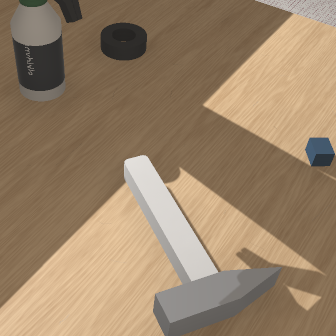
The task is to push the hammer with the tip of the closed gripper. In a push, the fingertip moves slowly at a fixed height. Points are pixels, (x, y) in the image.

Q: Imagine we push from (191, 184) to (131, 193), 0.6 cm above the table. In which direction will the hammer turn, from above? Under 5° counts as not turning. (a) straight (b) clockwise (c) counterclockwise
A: c
